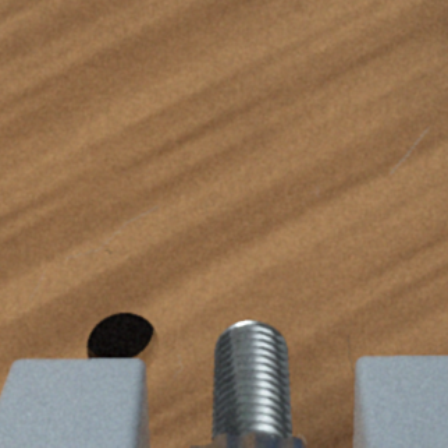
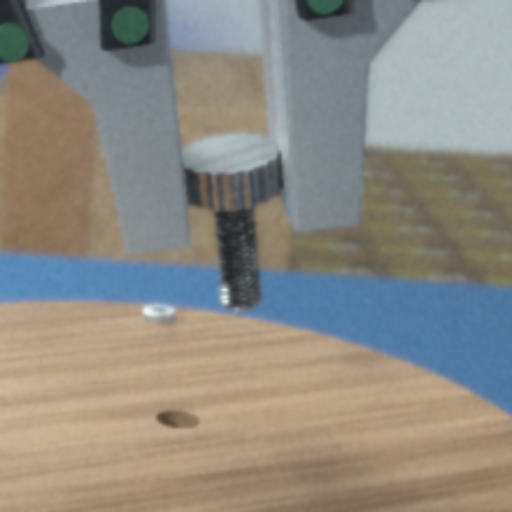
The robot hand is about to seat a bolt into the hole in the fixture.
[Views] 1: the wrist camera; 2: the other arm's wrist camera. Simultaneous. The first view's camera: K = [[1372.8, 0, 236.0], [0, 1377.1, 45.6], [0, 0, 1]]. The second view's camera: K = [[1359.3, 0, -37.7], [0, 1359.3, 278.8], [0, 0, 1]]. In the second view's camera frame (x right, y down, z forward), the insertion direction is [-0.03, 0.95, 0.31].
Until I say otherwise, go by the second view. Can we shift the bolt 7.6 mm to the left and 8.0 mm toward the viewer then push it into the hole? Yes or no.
No. Tilt the bolt's tail end 9.4° to the right and 11.1° away from the viewer, pivoting on its tip. Then make that move, and guide it straight in.
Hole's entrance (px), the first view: (122, 345)
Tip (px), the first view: (251, 349)
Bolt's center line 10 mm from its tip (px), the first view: (252, 433)
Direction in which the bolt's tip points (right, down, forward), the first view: [0.00, -0.41, 0.91]
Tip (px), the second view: (241, 302)
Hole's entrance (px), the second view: (177, 419)
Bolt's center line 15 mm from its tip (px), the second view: (233, 210)
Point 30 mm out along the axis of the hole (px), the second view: (195, 222)
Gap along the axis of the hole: 16.3 mm
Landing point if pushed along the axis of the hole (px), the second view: (231, 404)
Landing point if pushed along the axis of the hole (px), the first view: (215, 267)

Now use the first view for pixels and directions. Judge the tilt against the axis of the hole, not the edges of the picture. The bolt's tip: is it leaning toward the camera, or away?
toward

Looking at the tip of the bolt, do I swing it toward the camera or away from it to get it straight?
Away
